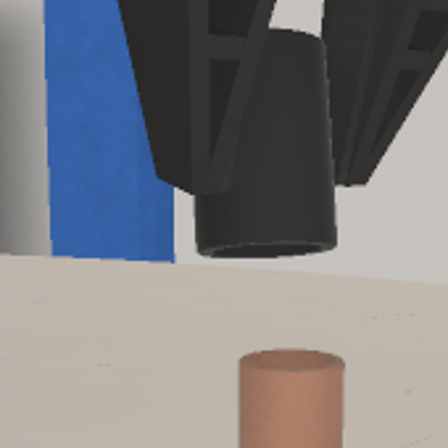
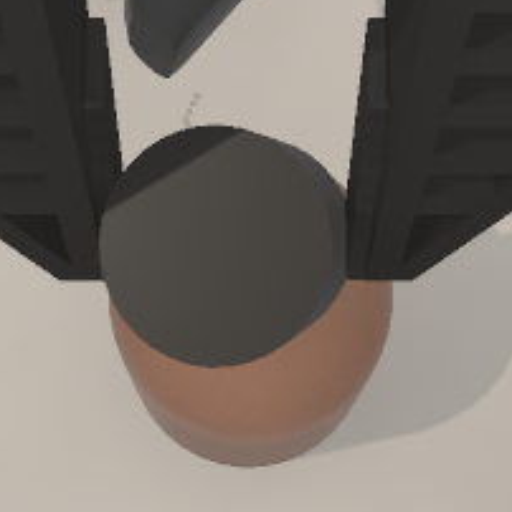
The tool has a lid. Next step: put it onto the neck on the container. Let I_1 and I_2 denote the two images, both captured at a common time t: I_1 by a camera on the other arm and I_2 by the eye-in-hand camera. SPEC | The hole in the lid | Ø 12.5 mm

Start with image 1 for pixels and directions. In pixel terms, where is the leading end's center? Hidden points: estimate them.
[267, 250]
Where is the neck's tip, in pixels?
[291, 359]
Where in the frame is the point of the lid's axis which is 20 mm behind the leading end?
[257, 79]
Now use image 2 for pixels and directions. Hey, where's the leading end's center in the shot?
[254, 242]
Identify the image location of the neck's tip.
[254, 220]
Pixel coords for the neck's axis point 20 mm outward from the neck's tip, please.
[257, 165]
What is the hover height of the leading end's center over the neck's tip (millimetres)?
12 mm
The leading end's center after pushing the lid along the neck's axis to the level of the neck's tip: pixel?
[253, 268]
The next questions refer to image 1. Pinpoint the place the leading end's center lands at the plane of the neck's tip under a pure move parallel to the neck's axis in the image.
[267, 353]
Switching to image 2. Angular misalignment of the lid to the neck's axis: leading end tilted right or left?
right
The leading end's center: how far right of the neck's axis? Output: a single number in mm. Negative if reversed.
0
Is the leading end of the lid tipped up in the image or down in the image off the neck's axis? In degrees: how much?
up, 12 deg
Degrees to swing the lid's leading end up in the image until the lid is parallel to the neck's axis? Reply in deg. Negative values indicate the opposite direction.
-12
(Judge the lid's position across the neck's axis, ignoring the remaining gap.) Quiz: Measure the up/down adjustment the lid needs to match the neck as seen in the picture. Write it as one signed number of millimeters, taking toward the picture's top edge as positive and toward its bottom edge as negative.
+4 mm
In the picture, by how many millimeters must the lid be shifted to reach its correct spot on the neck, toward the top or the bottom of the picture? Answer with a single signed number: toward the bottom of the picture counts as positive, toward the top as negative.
-4 mm
